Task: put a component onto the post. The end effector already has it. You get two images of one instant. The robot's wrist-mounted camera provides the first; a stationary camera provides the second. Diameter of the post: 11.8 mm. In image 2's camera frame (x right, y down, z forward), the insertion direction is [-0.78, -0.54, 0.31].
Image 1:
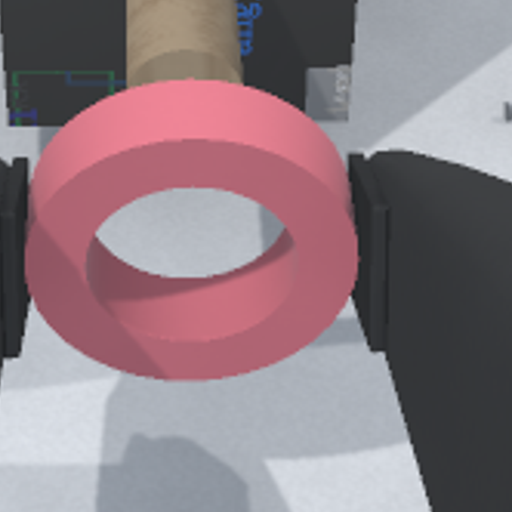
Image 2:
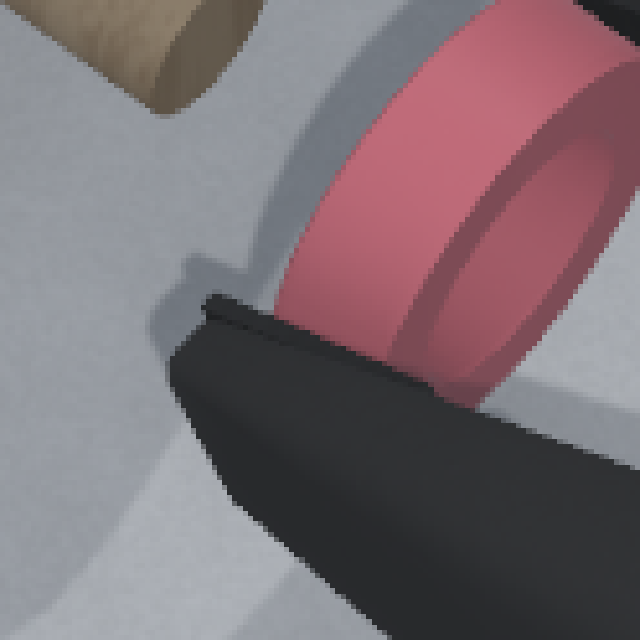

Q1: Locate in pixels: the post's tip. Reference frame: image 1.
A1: [184, 97]

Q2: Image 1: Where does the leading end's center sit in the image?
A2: [189, 204]

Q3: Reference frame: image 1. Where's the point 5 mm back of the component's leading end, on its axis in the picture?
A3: [190, 241]

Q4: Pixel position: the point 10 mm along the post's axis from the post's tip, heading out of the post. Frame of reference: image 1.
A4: [187, 162]

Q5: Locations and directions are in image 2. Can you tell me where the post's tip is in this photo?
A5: [211, 39]

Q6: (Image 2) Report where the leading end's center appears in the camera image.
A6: [416, 182]

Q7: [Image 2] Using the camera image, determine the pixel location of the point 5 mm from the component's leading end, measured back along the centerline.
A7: [478, 226]

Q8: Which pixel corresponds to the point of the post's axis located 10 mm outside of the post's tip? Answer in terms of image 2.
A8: [333, 127]

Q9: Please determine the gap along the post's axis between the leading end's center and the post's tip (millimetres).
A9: 16.6

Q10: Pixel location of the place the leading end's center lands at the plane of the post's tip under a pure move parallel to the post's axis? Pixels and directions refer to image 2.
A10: [211, 35]

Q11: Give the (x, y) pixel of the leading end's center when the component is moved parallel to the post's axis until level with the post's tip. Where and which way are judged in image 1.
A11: [184, 93]
